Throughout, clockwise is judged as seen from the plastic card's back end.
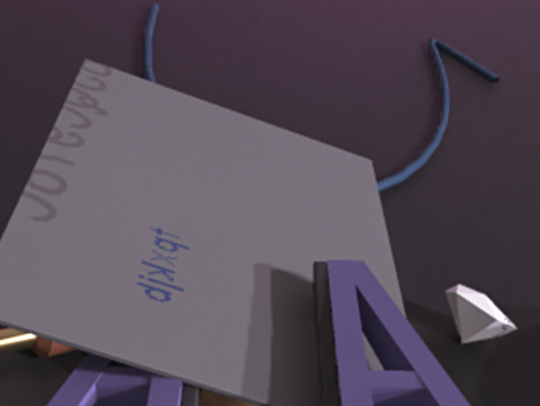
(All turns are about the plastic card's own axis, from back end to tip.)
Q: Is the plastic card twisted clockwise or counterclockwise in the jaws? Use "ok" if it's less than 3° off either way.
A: Clockwise
